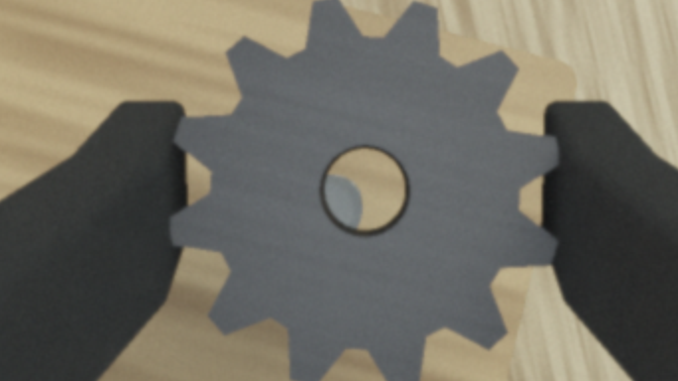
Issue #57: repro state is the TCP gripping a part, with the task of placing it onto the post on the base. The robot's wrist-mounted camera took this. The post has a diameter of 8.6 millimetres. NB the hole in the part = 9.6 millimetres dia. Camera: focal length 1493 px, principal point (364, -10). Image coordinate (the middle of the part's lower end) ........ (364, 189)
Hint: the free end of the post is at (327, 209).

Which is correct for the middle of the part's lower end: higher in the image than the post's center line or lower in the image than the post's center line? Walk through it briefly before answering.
Leading end at (364, 189), post at (327, 209)
Gap along the axis ≈ 2.2 mm
Pushed straight on, it lands at (364, 189)
Its miss has a component of 20.7 px toward the top of the picture
Scale that way ≈ 8.31 px/mm
Offset = 20.7 / 8.31 = 2.5 mm
Answer: Higher
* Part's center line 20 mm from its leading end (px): (364, 190)
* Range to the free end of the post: 18.4 cm
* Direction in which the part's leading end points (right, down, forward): [0.00, 0.12, 0.99]
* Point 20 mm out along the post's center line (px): (322, 213)
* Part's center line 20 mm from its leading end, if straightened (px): (364, 190)
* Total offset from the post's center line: 5.2 mm
